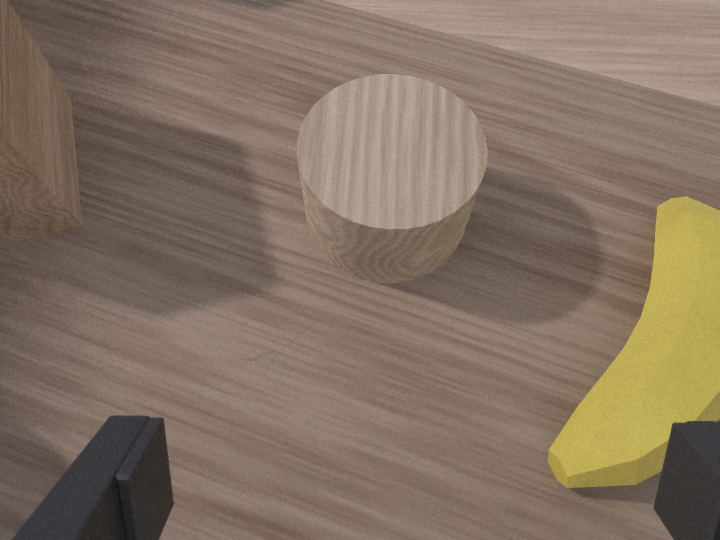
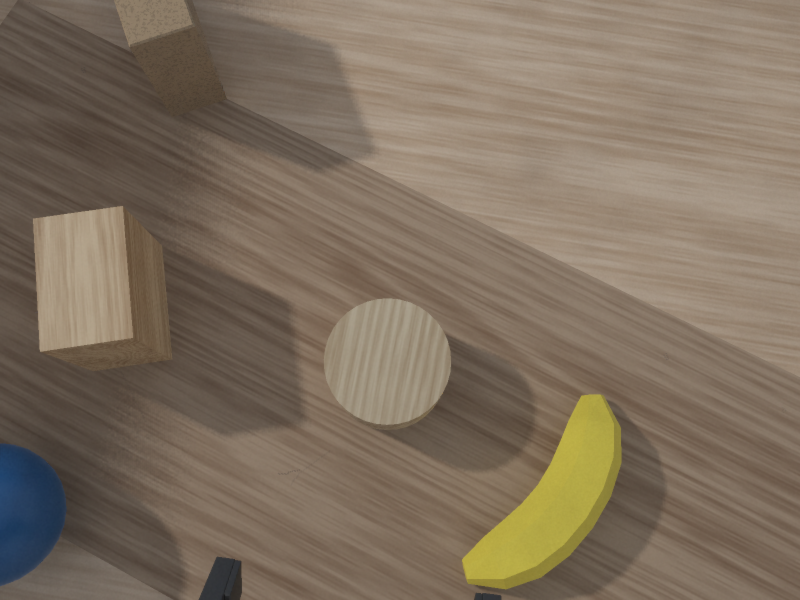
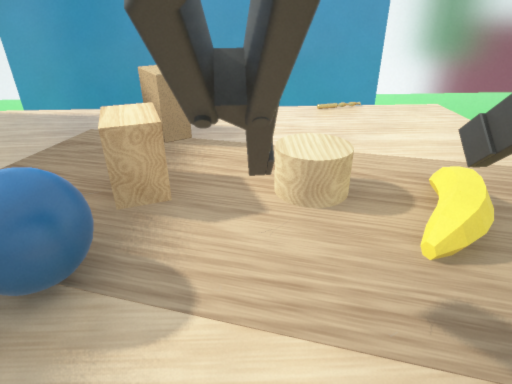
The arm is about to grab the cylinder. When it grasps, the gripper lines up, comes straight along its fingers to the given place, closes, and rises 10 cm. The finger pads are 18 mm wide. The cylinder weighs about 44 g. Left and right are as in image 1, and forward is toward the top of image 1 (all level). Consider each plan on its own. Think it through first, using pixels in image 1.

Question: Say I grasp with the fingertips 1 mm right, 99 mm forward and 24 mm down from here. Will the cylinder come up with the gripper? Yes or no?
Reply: Open fingertips: (248, 98) and (544, 101)
Their height above the table: 39 mm
Way in: clear.
The fingers overlap it by 1 mm from their tips.
They meet a corner or a slope.
That's too steep for friction to hold.
Answer: No

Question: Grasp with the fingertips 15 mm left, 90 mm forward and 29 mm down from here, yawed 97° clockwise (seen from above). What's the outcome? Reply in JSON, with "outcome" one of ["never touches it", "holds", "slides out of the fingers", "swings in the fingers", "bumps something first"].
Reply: Open fingertips: (315, 268) and (360, 31)
Their height above the table: 34 mm
Way in: clear.
The fingers overlap it by 8 mm from their tips.
They meet a corner or a slope.
That's too steep for friction to hold.
Answer: {"outcome": "slides out of the fingers"}

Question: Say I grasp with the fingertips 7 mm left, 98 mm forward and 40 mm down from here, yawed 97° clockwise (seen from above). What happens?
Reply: Open fingertips: (348, 261) and (384, 41)
Their height above the table: 23 mm
Way in: clear.
The fingers overlap it by 21 mm from their tips.
Width at the pads: 52 mm
Once gripped, the pads press on it about 5° from head-on.
Weight: about 44 g
Center of mass: (388, 180)
The pads can hold that.
Answer: It's held firmly, and lifts cleanly.

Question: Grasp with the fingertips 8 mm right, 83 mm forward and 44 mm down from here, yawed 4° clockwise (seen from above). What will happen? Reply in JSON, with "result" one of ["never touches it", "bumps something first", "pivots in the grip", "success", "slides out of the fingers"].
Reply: Open fingertips: (281, 179) and (557, 198)
Their height above the table: 19 mm
Way in: clear.
The fingers overlap it by 26 mm from their tips.
Width at the pads: 52 mm
Once gripped, the pads press on it head-on.
Weight: about 44 g
Center of mass: (388, 180)
The pads can hold that.
Answer: {"result": "success"}

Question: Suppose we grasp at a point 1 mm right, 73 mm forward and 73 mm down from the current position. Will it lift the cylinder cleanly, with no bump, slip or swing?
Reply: Open fingertips: (265, 261) and (510, 264)
Their height above the table: -10 mm
Way in: a finger hits the table at (553, 315).
Answer: No
